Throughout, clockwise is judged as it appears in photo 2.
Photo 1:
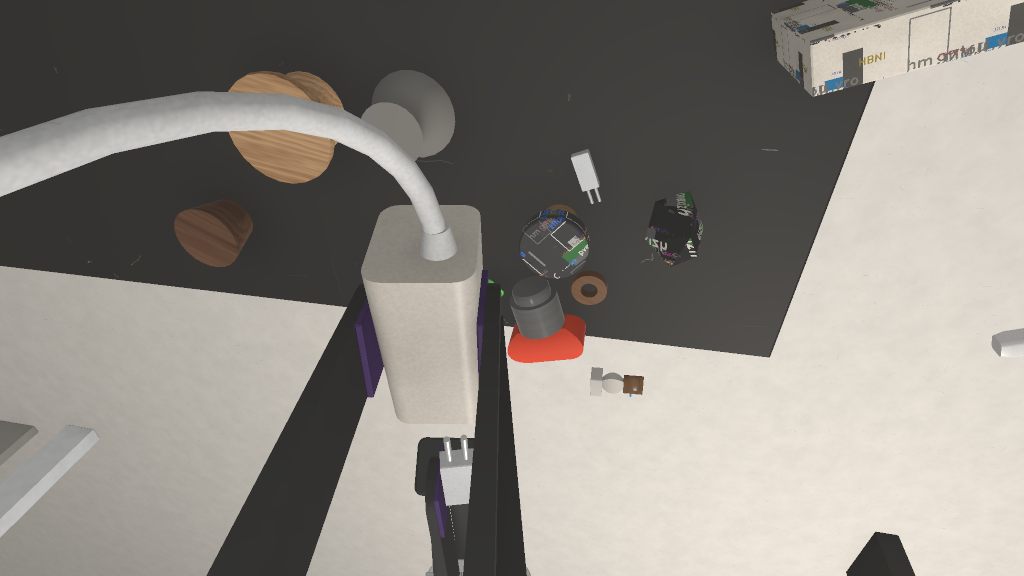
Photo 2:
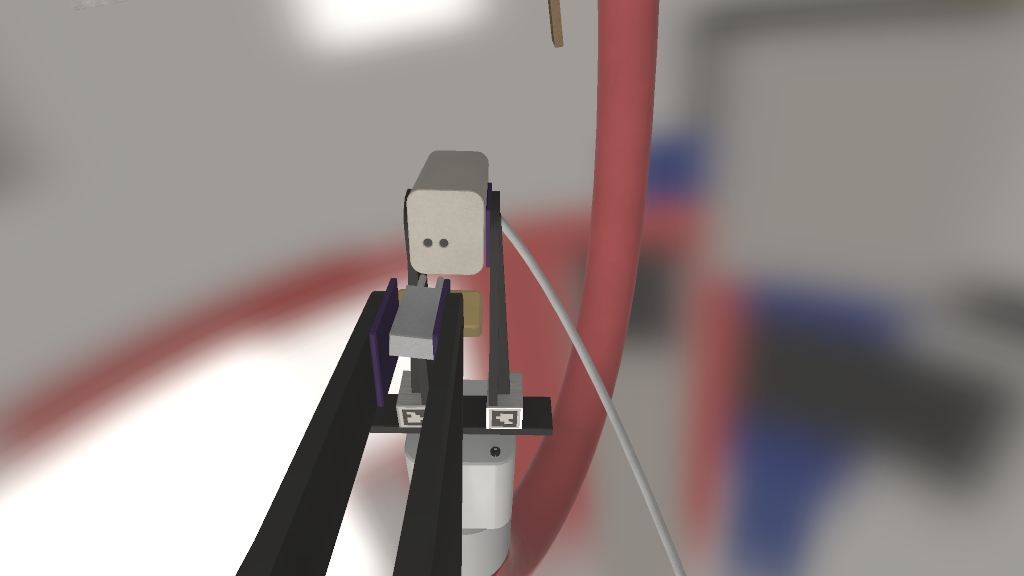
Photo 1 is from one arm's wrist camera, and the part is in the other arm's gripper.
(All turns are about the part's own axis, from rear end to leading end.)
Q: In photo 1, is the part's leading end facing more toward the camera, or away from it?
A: toward
